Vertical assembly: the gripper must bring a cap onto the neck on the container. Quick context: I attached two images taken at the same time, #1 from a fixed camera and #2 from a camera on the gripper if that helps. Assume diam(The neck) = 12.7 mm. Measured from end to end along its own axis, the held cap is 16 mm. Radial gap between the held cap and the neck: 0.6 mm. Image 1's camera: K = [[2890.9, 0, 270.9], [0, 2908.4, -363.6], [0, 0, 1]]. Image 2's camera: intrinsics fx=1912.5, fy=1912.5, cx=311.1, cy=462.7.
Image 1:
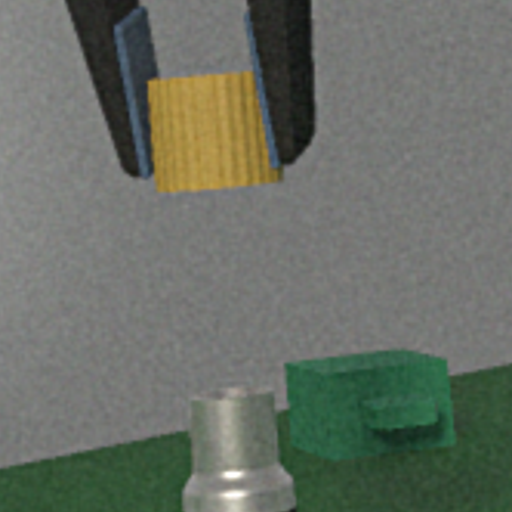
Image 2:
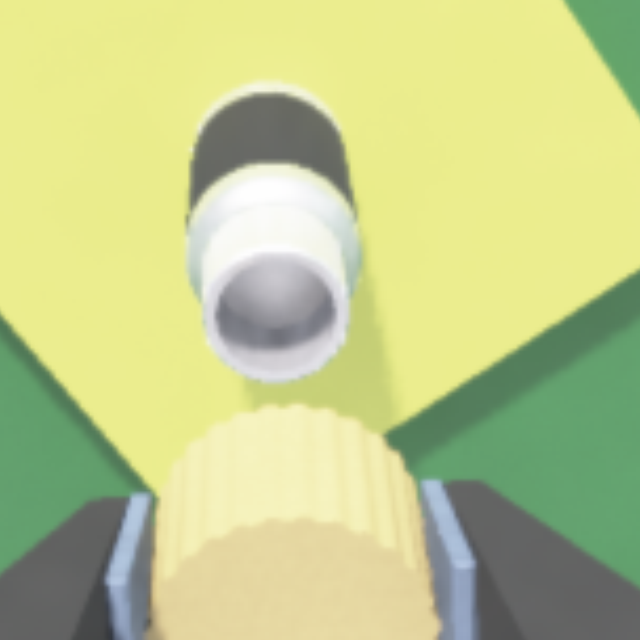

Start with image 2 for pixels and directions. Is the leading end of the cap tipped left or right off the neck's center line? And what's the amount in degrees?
0°
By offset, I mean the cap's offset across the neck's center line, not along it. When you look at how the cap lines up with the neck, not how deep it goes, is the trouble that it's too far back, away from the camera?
Yes
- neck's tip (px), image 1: [230, 392]
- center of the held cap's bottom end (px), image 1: [220, 185]
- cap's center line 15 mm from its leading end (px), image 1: [212, 84]
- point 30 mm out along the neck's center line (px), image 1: [211, 183]
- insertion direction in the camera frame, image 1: [0.09, 0.99, -0.14]
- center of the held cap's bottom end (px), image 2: [288, 524]
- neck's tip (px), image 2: [276, 316]
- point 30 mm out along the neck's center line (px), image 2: [283, 477]
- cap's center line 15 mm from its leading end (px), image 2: [292, 634]
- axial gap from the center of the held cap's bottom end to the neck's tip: 29 mm
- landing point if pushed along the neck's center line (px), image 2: [280, 360]
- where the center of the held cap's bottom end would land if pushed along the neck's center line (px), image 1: [238, 388]
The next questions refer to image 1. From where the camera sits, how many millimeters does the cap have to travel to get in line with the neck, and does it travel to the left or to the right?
1 mm, to the left
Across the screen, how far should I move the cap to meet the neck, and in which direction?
1 mm to the left
